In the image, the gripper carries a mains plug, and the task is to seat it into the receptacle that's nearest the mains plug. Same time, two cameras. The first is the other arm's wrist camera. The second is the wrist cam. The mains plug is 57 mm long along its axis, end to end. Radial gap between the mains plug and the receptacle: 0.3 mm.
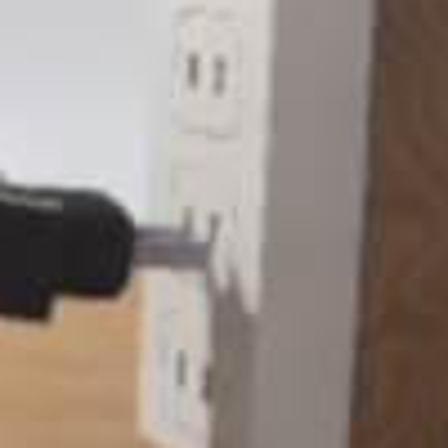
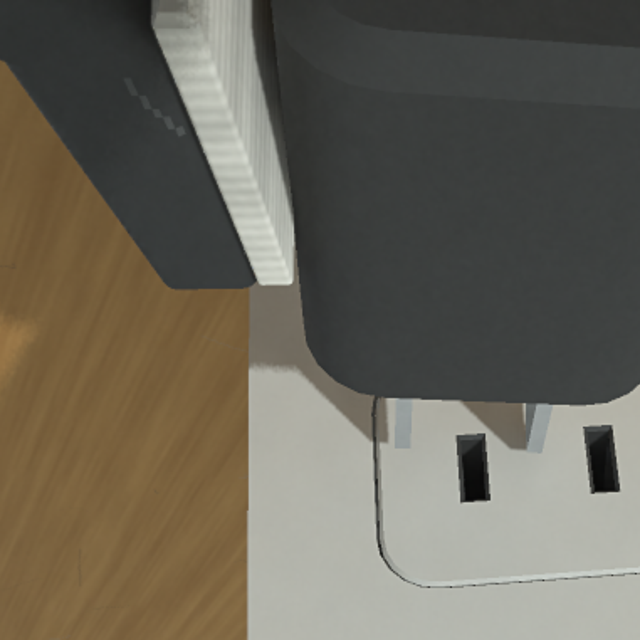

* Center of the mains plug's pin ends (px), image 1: [202, 249]
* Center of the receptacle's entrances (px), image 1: [199, 227]
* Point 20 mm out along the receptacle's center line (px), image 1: [113, 230]
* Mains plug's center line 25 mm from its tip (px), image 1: [87, 242]
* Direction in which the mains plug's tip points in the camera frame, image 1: [0.95, 0.02, 0.31]
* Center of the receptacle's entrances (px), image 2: [537, 463]
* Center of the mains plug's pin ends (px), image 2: [468, 423]
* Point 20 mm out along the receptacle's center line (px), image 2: [538, 338]
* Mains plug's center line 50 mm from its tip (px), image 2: [516, 27]
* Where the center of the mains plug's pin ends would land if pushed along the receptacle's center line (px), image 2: [469, 437]
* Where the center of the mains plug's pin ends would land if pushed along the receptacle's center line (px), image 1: [212, 249]
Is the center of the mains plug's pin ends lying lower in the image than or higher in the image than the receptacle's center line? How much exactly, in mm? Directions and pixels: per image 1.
Lower, 5 mm
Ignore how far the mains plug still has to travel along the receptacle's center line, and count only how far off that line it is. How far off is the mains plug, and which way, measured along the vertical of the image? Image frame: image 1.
5 mm toward the bottom
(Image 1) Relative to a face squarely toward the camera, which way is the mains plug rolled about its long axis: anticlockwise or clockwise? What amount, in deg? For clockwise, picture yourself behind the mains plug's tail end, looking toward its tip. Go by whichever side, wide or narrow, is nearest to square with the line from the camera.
Unclear from this view: probably between 39° clockwise and 8° clockwise. A closer look or another angle would help.
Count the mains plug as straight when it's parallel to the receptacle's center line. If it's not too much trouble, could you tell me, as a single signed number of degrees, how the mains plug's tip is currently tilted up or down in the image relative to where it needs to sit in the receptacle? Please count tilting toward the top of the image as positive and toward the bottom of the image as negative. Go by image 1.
-5°
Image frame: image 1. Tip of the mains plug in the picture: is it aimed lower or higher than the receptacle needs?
lower
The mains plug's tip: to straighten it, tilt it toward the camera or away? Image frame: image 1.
Away, by 5°.
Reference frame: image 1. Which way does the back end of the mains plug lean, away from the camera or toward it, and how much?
Away from the camera, 5 degrees.
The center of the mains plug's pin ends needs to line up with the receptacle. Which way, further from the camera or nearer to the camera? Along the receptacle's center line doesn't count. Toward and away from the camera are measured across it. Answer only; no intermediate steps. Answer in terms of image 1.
Further
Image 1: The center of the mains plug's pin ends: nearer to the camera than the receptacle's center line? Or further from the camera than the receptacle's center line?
Nearer
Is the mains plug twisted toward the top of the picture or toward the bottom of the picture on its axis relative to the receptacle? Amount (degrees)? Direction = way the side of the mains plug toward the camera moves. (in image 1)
Down, 3°
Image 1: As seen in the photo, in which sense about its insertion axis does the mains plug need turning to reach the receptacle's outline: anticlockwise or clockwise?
anticlockwise
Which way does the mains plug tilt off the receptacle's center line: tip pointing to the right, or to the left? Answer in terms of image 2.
Left
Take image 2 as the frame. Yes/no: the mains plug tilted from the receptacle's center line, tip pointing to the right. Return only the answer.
No
